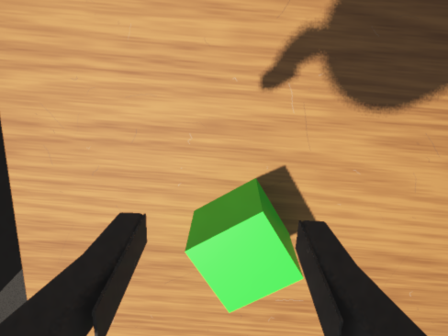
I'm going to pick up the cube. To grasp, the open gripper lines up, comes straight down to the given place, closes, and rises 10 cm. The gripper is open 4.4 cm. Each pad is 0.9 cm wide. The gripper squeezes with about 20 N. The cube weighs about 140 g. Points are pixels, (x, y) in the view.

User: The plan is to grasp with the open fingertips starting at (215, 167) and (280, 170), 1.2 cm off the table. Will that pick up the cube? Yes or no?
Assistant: No
